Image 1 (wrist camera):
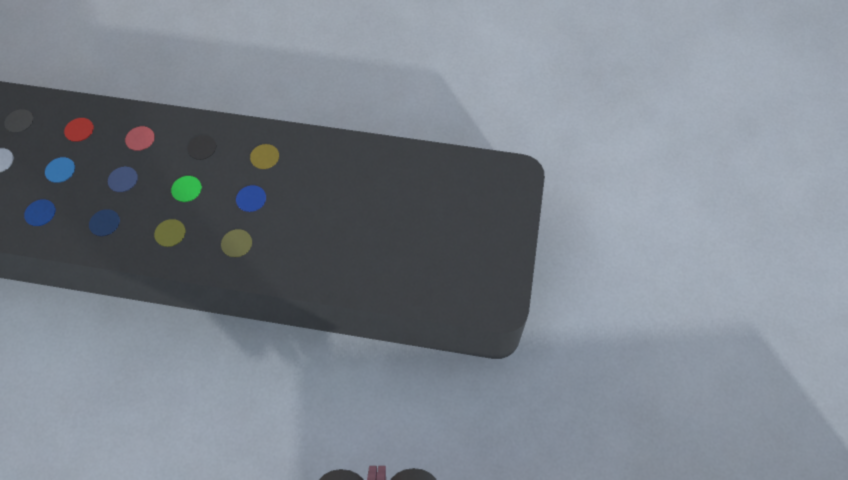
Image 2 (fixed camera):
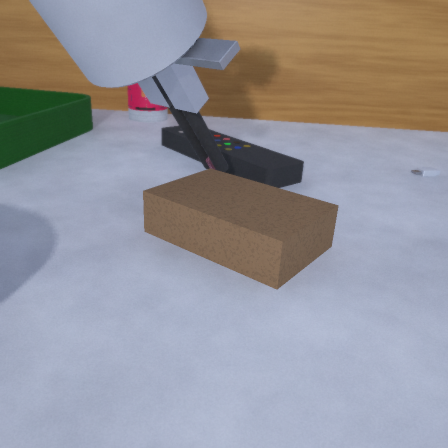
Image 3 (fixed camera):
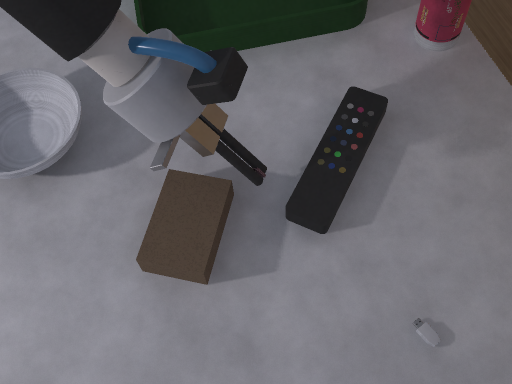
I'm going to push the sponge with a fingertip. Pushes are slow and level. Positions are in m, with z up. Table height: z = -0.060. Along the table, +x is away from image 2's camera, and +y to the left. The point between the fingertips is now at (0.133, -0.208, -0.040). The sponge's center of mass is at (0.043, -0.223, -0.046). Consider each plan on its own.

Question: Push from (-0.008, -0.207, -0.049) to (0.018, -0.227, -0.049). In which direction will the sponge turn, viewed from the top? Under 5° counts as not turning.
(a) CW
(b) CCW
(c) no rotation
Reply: b

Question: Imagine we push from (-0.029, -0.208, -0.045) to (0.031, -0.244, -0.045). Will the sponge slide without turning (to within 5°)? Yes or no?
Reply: No

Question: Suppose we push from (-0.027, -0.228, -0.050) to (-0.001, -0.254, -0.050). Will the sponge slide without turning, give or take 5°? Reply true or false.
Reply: false

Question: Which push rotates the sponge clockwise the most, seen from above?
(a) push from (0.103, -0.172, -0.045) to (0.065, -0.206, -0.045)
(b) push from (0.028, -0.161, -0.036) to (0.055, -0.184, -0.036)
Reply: (b)

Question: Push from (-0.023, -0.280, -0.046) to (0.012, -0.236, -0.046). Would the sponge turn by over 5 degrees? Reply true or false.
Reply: true

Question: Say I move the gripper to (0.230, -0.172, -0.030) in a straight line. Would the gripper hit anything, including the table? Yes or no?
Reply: No

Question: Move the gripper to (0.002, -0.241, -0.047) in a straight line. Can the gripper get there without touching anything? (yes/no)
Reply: no

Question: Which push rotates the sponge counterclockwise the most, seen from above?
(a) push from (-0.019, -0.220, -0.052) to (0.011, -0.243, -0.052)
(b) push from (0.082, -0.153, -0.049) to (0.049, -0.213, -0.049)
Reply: (a)

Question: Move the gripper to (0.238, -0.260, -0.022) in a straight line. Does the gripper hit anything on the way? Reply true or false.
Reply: false

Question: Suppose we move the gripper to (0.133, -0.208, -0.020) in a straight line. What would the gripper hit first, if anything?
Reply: Nothing
